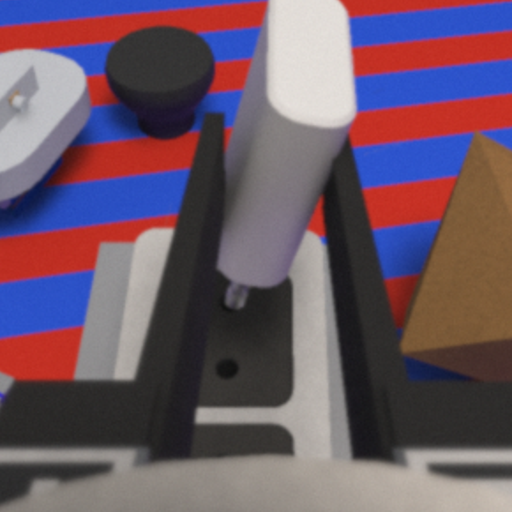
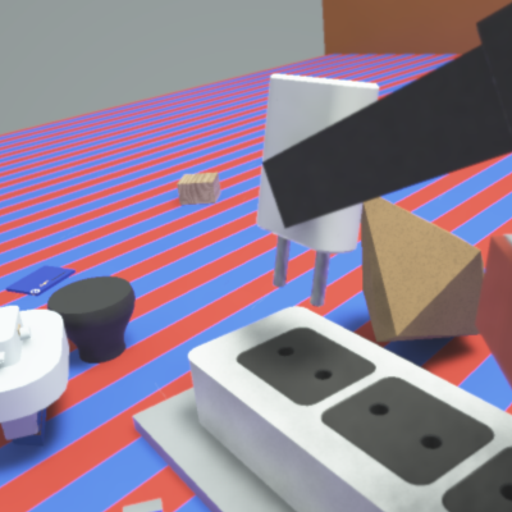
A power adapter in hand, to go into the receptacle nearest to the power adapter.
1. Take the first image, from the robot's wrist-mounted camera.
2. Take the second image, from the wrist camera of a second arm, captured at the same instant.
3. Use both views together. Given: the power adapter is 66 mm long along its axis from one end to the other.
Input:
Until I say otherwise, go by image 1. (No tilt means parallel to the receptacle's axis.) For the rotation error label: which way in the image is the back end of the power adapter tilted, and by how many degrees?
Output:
Right, 13°

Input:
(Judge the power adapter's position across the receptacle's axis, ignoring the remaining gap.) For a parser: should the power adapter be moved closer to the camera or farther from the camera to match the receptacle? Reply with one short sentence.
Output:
It should be moved closer to the camera.

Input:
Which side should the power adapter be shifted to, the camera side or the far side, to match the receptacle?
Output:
The camera side, 3 mm.

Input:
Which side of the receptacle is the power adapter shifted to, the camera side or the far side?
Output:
The far side, 3 mm.

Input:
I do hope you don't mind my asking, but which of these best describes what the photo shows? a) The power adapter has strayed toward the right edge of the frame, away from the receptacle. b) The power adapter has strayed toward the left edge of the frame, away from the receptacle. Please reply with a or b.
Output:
a

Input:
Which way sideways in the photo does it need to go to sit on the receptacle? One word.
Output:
left
